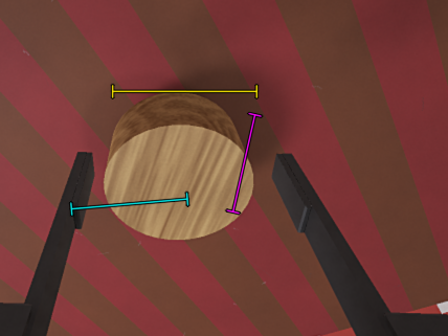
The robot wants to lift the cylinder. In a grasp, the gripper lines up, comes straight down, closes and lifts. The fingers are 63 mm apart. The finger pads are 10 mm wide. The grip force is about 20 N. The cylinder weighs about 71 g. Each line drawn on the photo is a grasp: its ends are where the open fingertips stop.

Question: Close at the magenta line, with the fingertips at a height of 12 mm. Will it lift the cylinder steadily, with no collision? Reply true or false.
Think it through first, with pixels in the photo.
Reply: Open fingertips: (233, 211) and (254, 114)
Way in: clear.
The fingers overlap it by 20 mm from their tips.
They only catch its edge, so the first finger pushes it aside.
Answer: false
